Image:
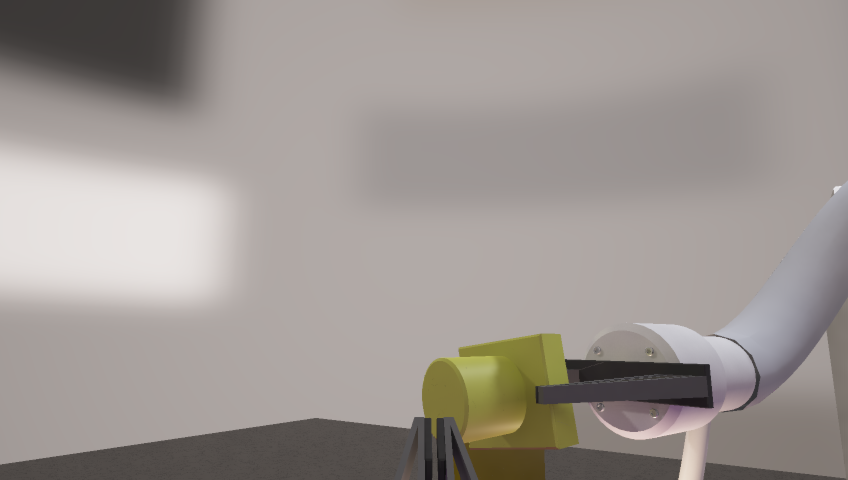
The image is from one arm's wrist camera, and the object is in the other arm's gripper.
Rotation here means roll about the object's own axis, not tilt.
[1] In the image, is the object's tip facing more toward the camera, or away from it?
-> Toward
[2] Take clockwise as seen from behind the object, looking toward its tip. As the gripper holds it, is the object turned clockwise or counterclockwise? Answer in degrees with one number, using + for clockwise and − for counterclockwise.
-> 8
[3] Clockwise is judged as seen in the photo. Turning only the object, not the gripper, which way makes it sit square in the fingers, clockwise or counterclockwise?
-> Clockwise
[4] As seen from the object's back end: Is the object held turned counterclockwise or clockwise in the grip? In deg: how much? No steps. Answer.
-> Clockwise, 8°
